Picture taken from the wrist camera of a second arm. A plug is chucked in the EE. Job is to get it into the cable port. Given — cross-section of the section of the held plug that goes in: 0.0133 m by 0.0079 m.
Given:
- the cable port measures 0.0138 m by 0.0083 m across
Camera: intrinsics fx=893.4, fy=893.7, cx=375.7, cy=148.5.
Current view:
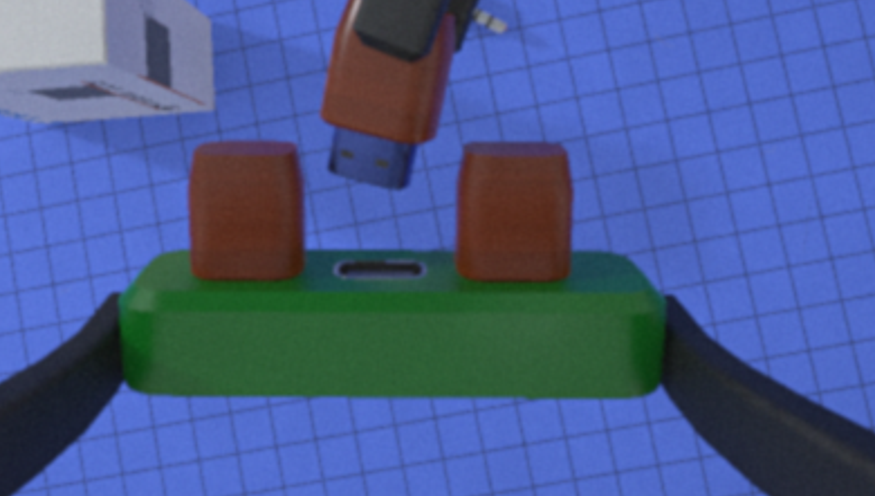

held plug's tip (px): (368, 178)
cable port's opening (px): (380, 269)
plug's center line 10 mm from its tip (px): (380, 118)
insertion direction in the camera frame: [0.00, 0.98, 0.19]
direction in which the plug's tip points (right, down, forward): [-0.19, 0.96, 0.20]
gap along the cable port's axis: 14.6 mm
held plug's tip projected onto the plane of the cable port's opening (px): (368, 264)
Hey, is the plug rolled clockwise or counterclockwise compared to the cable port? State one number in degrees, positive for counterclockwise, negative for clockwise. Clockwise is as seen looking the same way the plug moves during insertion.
-18
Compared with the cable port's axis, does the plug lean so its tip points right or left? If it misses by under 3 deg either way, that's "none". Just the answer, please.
left
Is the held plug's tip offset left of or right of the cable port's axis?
left
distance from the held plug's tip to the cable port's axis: 2.9 mm
